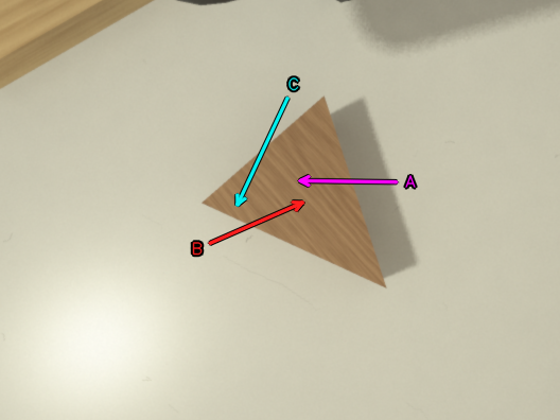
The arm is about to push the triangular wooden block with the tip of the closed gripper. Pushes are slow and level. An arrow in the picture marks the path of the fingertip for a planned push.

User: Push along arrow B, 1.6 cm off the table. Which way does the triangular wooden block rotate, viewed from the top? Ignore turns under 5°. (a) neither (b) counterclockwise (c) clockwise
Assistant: c
